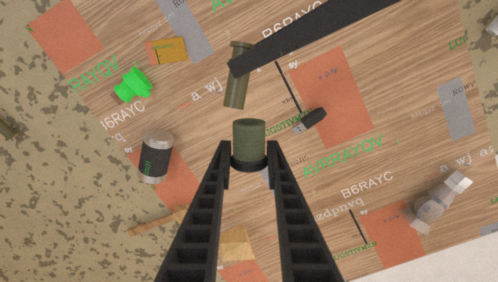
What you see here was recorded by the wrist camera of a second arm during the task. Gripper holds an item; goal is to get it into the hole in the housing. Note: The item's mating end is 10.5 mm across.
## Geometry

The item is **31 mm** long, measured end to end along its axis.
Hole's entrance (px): (248, 122)
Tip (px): (233, 107)
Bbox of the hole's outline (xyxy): [238, 119, 259, 124]
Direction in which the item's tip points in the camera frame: [-0.19, 0.97, 0.15]
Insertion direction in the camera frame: [0.00, 0.95, 0.31]
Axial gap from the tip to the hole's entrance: 7.4 mm
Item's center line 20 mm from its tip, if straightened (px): (232, 66)
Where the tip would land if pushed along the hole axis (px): (233, 122)
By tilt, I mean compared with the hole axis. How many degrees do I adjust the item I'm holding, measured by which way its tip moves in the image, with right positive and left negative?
11°
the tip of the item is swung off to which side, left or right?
left
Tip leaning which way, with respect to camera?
Toward the camera.
